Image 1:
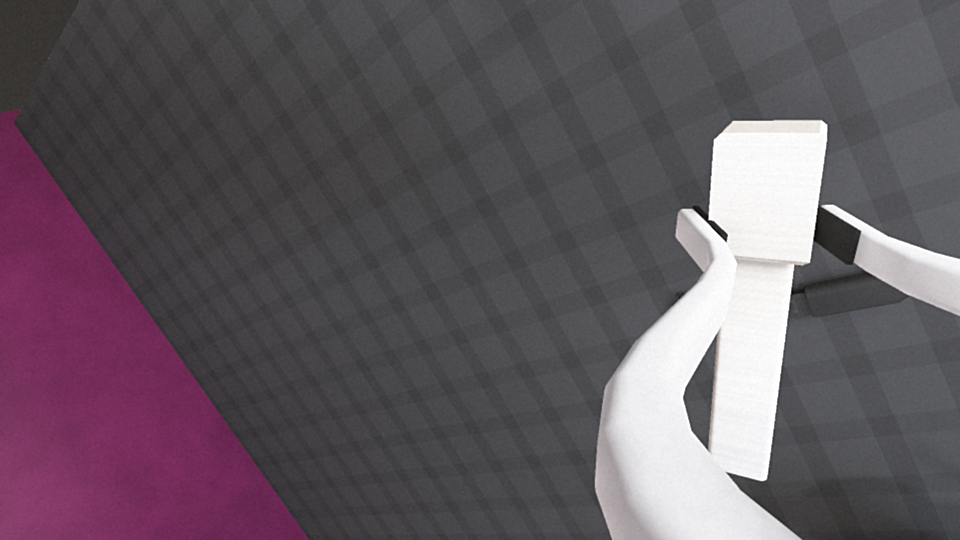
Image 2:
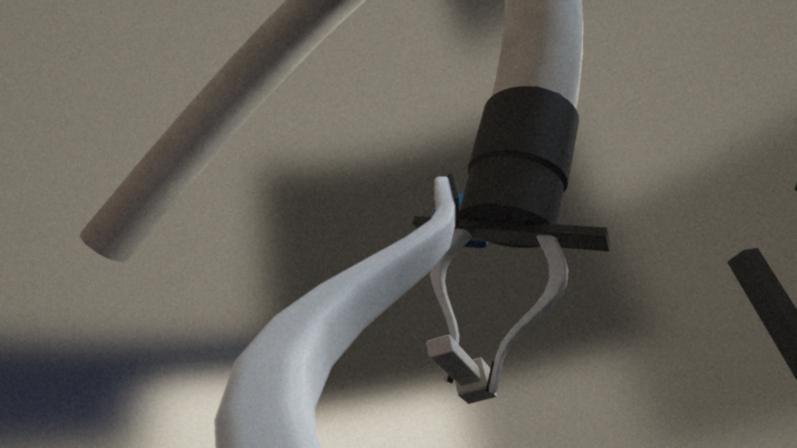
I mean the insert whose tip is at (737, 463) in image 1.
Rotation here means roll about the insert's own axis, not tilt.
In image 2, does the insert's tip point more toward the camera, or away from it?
toward
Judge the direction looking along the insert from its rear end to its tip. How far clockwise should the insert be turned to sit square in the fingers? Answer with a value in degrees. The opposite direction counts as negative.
-28
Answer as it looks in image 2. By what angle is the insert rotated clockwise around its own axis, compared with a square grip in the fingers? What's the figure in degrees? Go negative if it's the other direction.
-28
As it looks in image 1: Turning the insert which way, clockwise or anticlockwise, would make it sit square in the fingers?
anticlockwise
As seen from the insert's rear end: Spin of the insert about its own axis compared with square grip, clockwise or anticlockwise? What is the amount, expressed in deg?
clockwise, 28 deg
